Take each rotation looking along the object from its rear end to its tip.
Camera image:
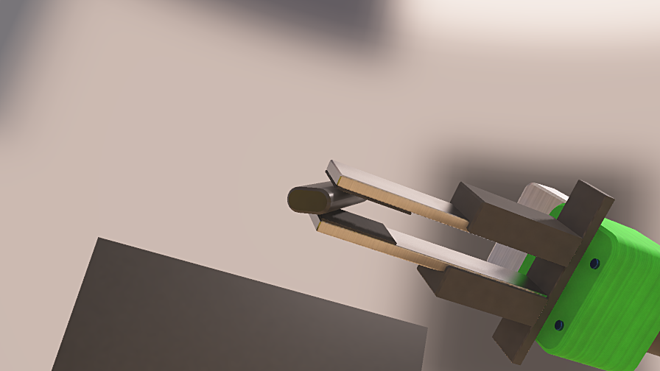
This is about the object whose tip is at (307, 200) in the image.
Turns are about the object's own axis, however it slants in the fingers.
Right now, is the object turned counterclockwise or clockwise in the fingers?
clockwise
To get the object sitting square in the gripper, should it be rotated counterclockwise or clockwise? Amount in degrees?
counterclockwise, 23 deg
